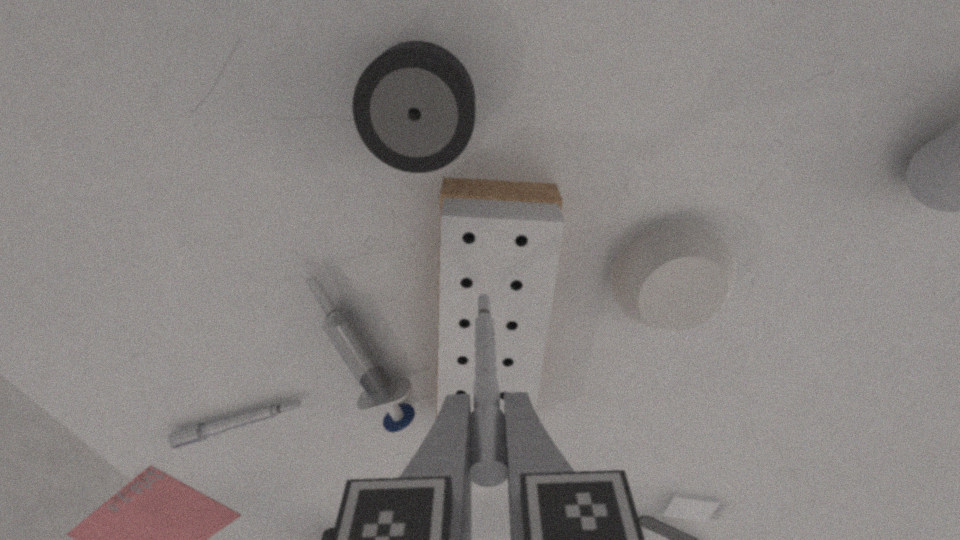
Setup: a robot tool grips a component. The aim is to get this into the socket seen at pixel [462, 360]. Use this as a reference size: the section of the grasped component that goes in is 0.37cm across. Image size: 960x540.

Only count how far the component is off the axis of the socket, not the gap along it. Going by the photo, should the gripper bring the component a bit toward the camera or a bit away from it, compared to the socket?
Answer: A bit away from the camera, 31.9 mm.

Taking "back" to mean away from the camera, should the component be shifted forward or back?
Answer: back

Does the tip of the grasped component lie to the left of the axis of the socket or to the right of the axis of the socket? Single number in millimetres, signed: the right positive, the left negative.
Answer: 6.7

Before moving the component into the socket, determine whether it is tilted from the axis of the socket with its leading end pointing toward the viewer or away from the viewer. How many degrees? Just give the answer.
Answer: 1° away

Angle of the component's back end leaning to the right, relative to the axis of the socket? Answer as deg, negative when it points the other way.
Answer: 0

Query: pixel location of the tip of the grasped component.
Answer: (483, 298)

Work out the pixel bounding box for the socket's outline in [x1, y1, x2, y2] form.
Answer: [456, 355, 468, 364]

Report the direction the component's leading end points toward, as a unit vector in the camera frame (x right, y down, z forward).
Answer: [-0.02, -0.50, 0.86]

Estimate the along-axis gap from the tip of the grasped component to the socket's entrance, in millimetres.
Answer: 7.6

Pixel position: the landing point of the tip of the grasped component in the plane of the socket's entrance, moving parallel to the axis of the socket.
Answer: (483, 285)

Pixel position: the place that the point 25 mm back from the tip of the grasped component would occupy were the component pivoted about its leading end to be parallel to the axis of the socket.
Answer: (484, 348)
